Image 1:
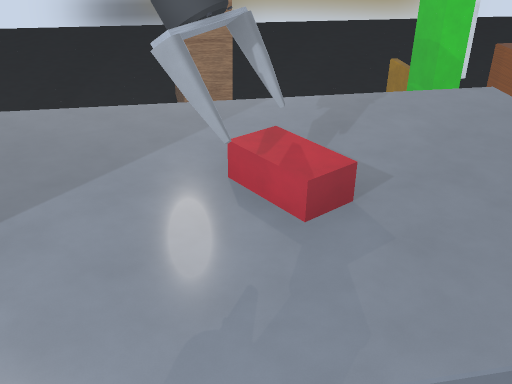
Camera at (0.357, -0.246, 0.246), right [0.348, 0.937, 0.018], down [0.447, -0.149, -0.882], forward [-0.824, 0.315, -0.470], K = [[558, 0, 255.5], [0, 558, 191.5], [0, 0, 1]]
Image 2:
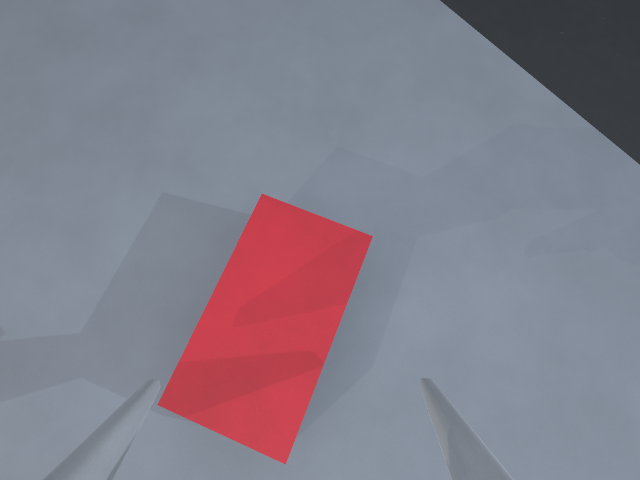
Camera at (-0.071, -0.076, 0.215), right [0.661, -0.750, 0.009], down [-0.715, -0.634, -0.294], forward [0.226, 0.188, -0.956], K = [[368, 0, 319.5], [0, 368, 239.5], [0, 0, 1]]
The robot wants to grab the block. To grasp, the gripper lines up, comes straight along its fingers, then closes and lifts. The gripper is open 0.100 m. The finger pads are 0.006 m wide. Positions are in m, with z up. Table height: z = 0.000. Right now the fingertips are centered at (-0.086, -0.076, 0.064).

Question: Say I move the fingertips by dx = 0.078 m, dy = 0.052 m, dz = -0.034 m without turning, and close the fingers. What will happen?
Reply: It slips out of the fingers as they lift.

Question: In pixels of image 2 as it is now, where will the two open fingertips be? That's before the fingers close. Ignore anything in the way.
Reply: (229, 196) and (412, 196)

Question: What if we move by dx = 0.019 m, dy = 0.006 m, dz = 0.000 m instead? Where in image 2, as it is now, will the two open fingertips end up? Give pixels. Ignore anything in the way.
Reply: (186, 333) and (436, 333)
